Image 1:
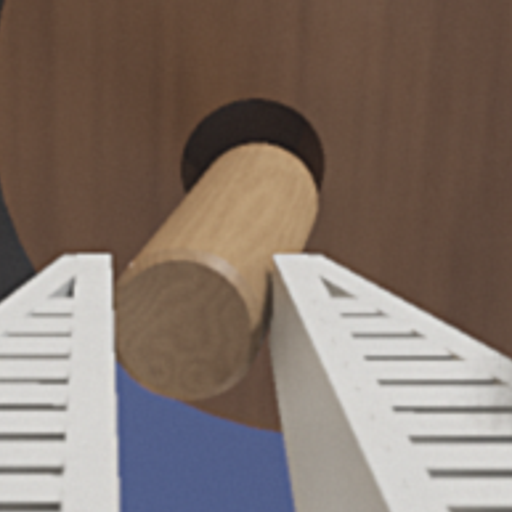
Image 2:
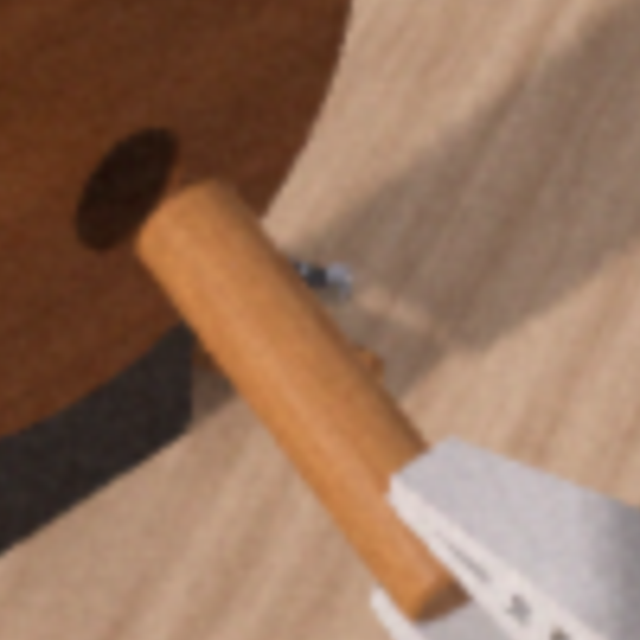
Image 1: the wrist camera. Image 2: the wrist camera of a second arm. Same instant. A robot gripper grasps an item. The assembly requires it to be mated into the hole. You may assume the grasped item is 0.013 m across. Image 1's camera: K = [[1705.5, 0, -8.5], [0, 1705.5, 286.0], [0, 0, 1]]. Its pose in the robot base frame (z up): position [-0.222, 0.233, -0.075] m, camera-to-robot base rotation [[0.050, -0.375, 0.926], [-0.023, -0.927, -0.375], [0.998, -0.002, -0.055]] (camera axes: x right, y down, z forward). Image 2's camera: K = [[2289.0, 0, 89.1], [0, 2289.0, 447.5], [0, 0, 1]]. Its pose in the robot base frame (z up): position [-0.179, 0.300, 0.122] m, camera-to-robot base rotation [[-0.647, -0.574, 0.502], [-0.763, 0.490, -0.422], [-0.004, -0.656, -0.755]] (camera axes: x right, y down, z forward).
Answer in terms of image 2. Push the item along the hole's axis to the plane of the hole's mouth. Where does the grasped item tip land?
[139, 183]
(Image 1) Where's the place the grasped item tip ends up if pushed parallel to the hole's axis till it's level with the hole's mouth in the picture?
[252, 180]
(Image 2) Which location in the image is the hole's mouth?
[130, 189]
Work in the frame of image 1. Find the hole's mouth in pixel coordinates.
[252, 167]
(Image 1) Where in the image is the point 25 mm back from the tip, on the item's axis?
[228, 250]
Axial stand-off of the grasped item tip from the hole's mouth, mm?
7.2 mm
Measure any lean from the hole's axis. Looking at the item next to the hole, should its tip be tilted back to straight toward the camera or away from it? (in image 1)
Its tip should be tilted back toward the camera.
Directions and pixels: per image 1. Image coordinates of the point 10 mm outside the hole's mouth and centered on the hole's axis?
[260, 196]
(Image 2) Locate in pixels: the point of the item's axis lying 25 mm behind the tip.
[306, 382]
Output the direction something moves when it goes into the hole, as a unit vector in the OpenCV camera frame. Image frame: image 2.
[-0.65, -0.57, 0.50]
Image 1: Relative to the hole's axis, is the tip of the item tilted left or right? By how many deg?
9° right
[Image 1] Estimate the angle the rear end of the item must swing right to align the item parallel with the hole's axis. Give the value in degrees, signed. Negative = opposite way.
9
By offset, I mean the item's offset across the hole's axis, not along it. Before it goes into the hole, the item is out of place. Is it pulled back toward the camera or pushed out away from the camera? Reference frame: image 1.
Pushed out
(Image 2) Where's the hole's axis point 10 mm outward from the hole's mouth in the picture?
[188, 236]
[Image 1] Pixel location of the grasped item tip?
[258, 200]
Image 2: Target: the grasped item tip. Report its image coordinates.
[181, 216]
